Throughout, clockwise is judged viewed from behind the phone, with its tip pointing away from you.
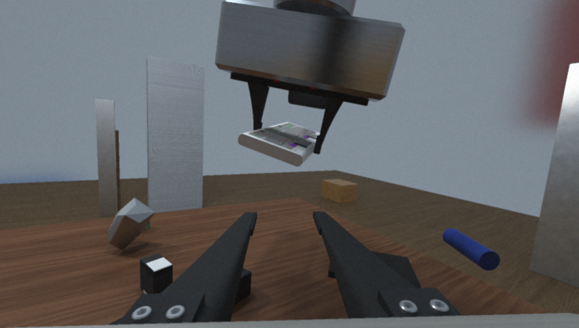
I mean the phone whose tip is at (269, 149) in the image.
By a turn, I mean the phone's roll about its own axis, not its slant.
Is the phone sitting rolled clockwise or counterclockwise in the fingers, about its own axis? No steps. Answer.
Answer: Counterclockwise
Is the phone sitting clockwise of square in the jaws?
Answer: No
